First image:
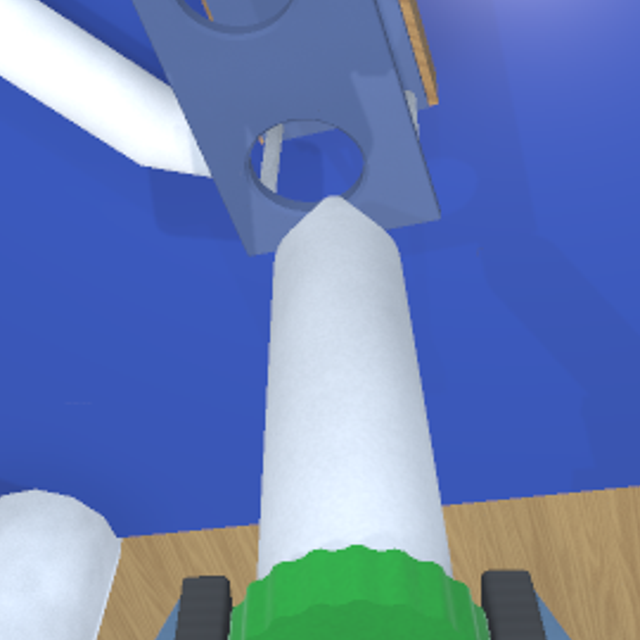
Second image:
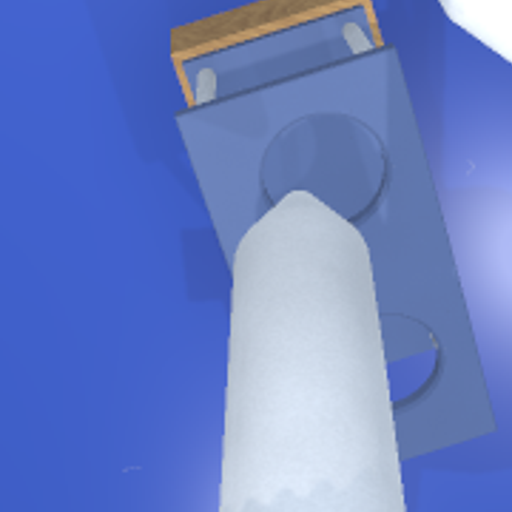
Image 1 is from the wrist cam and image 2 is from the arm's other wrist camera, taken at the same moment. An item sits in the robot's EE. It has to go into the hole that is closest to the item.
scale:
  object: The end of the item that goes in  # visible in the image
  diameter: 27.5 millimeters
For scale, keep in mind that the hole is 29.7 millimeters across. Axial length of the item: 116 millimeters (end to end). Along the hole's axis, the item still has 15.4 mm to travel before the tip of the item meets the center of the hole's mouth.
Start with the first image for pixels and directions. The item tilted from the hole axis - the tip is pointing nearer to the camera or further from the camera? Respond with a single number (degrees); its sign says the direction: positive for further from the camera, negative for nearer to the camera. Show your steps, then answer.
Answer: Tip at [334, 208]
50 mm back along its center line: [341, 345]
If it were straight, that would be at [328, 376]
The difference has a component of 29.3 px nearer to the camera
At about 3.54 px/mm, that's 29.3 / 3.54 = 8.3 mm
Its tail end leans asin(8.3 / 50) = 10° that way, so its tip points further from the camera
Answer: 10

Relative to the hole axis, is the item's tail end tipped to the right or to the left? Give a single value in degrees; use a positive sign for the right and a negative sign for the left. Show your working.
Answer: Tip at [334, 208]
50 mm back along its center line: [341, 345]
If it were straight, that would be at [328, 376]
The difference has a component of 11.2 px to the right
At about 5.2 px/mm, that's 11.2 / 5.2 = 2.2 mm
Its tail end leans asin(2.2 / 50) = 3° that way, so its tip points to the left
Answer: 3

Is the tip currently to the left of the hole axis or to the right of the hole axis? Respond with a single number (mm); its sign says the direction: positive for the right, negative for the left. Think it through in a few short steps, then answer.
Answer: Tip at [334, 208], hole at [306, 169]
Gap along the axis ≈ 15.4 mm
Pushed straight in, it lands at [335, 168]
Its miss has a component of 29.3 px to the right
Scale that way ≈ 3.92 px/mm
Offset = 29.3 / 3.92 = 7.5 mm
Answer: 7.5

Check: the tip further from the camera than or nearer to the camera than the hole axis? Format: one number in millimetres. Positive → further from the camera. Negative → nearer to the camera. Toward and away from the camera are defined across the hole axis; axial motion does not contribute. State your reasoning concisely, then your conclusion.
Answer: The first image: tip at [334, 208], hole at [306, 169]
The second image: tip at [299, 203], hole at [325, 175]
Let g be the gap along the axis, d the offset away from the first image's camera, and s the offset to the right in the first image
s ≈ 7.5 mm
In the first image it looks 8.5 mm out along the axis: 0.62 g + 0.79 d - 0.02 s = 8.5
In the second image it looks 4.2 mm out along the axis: 0.36 g - 0.88 d - 0.3 s = 4.2
Solving: g = 15.3 mm, d = -1.1 mm
Answer: -1.1
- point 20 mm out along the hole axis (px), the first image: [301, 222]
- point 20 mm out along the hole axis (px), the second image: [334, 206]
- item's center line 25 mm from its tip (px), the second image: [302, 266]
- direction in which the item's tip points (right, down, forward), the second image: [0.04, -0.39, 0.92]
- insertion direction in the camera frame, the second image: [-0.01, -0.23, 0.97]
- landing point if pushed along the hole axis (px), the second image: [294, 179]
